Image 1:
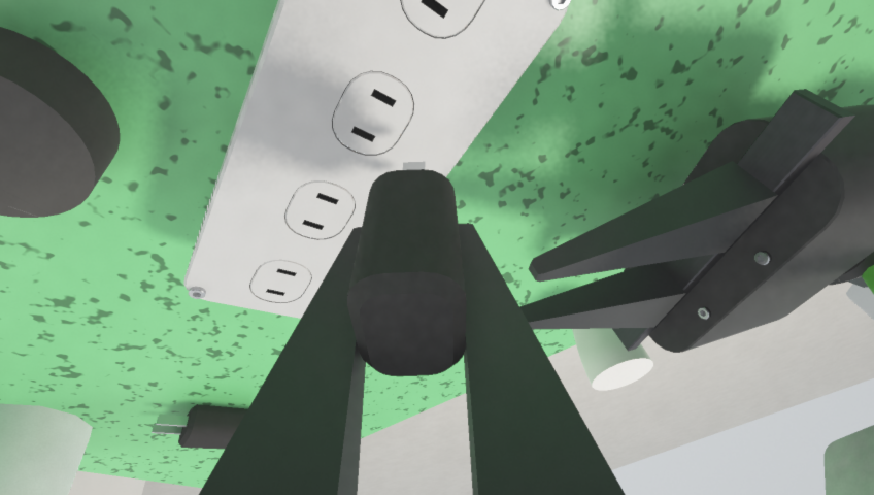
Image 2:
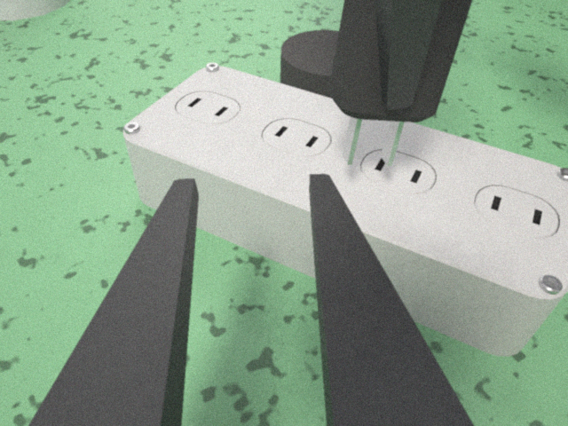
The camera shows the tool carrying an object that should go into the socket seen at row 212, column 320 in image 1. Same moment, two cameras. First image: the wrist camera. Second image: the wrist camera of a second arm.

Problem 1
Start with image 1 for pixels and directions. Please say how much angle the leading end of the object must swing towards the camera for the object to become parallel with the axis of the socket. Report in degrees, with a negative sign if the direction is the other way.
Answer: +6
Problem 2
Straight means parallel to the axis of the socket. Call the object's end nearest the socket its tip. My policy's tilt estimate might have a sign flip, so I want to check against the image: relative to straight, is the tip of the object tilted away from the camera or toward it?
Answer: The tip is tilted away from the camera.
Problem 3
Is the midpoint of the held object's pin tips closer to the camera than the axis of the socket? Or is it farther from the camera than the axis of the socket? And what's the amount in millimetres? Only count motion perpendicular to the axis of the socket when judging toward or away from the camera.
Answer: Closer, 18.3 mm
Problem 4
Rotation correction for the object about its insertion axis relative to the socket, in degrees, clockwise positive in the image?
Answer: +35
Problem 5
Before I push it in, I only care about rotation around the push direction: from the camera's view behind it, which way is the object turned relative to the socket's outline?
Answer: Counterclockwise
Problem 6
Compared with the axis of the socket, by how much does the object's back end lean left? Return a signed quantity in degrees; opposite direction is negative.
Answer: +10
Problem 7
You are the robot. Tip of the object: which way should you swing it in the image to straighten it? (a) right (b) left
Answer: b
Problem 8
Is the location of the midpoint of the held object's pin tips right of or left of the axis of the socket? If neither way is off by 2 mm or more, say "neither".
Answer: Right
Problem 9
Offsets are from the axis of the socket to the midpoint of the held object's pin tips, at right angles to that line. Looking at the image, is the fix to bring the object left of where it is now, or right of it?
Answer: The fix is to bring it left.
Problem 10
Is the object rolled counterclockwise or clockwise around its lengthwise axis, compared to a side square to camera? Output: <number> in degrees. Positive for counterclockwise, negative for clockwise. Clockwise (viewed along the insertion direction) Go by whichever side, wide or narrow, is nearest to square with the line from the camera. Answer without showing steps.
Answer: +6
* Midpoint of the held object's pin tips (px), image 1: (415, 182)
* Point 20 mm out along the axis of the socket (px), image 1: (319, 253)
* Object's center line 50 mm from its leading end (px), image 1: (410, 304)
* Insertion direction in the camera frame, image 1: [-0.20, -0.71, 0.68]
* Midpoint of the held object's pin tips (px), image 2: (366, 161)
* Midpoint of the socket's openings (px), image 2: (296, 136)
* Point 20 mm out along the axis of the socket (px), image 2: (299, 88)
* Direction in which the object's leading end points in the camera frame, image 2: [-0.12, 0.82, 0.57]
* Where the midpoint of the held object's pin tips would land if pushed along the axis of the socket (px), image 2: (360, 192)
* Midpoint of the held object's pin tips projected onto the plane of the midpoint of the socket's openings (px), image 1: (409, 159)
